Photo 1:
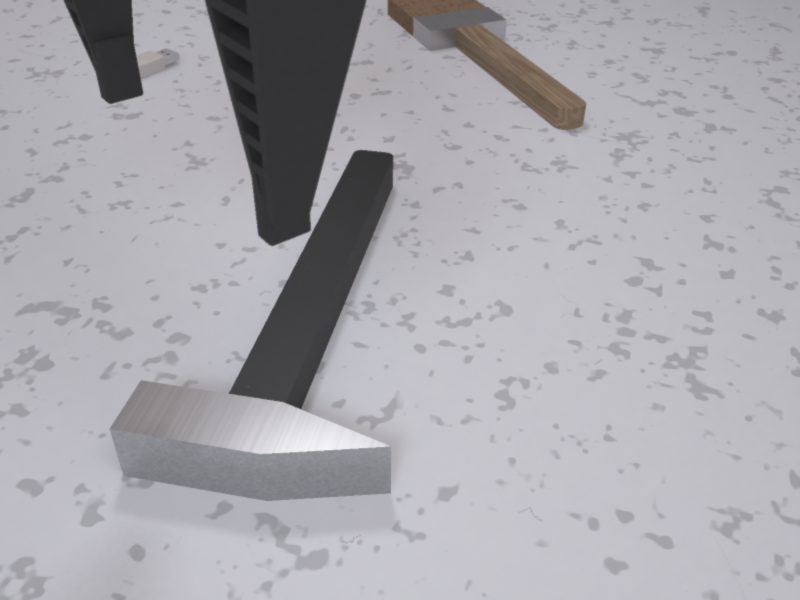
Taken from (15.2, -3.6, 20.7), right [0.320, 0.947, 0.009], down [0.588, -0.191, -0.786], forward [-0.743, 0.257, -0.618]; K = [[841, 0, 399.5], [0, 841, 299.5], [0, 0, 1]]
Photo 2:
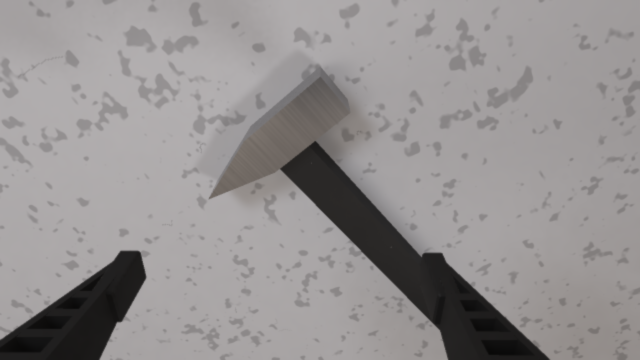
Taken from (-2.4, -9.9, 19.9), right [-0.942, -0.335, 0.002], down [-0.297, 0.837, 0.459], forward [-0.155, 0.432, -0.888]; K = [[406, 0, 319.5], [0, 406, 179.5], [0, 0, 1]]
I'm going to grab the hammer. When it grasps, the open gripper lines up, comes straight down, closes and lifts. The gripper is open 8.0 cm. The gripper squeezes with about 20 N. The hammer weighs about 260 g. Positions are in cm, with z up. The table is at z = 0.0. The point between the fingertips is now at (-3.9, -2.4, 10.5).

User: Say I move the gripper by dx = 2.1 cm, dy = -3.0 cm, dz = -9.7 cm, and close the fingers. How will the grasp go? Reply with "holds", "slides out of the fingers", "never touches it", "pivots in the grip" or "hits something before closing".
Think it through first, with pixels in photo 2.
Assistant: Open fingertips: (188, 67) and (361, 69)
Their height above the table: 0.8 cm
Way in: clear.
The fingers overlap it by 1.3 cm from their tips.
They meet a corner or a slope.
That's too steep for friction to hold.
Answer: slides out of the fingers

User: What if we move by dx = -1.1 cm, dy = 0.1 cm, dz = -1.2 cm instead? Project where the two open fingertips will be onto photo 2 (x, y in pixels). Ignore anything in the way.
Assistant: (194, 251) and (442, 253)

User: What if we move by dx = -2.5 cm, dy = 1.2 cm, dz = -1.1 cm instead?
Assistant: (227, 291) and (465, 292)

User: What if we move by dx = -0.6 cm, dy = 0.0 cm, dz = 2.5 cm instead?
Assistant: (127, 339) and (464, 341)
